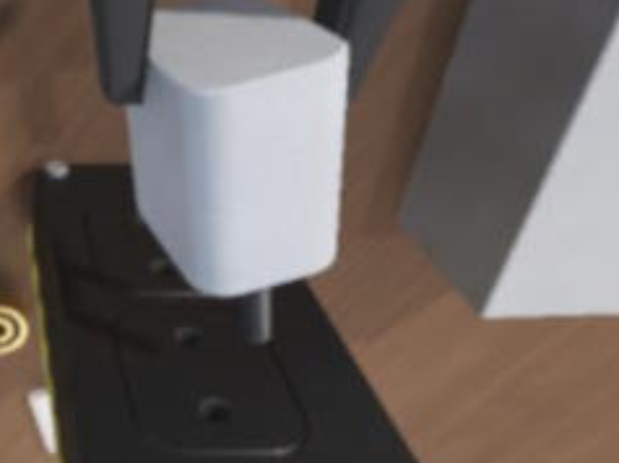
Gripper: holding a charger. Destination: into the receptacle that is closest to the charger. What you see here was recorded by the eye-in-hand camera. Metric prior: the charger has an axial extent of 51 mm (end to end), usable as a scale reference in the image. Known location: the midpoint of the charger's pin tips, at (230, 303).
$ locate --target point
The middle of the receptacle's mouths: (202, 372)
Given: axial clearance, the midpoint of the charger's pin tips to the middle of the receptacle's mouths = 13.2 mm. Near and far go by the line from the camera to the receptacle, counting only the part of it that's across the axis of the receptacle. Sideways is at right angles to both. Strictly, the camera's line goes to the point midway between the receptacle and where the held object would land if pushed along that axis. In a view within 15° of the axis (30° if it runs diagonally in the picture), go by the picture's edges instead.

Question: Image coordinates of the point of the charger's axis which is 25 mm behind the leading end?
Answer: (226, 187)
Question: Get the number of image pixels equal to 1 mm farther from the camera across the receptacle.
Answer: 3.6
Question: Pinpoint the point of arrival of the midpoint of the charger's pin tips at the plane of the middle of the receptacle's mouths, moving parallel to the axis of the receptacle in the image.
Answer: (216, 356)
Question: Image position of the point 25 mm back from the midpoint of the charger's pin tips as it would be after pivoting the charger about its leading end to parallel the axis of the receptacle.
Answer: (261, 184)
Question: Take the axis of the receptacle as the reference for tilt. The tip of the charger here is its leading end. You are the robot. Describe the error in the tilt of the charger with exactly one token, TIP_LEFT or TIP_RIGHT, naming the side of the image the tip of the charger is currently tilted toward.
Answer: TIP_RIGHT
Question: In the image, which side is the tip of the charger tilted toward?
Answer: Right
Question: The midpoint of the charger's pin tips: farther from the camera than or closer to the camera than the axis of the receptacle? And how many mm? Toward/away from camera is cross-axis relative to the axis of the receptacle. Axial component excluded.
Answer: 5.4 mm farther
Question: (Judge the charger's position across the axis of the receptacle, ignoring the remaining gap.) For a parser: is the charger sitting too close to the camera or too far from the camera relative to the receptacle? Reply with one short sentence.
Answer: It is too far from the camera.
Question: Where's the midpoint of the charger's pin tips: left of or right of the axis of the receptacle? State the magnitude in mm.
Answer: 1.7 mm right
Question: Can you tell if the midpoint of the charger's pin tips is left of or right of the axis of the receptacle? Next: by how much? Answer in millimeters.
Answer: 1.7 mm right
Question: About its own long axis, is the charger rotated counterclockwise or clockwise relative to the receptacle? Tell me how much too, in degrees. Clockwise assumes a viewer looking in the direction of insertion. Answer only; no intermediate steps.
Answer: 9° counterclockwise
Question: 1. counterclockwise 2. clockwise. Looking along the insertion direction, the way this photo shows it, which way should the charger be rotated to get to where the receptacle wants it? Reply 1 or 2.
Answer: 2
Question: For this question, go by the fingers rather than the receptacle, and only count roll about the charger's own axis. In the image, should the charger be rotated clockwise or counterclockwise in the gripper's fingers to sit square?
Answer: clockwise
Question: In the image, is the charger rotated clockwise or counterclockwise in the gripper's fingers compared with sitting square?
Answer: counterclockwise
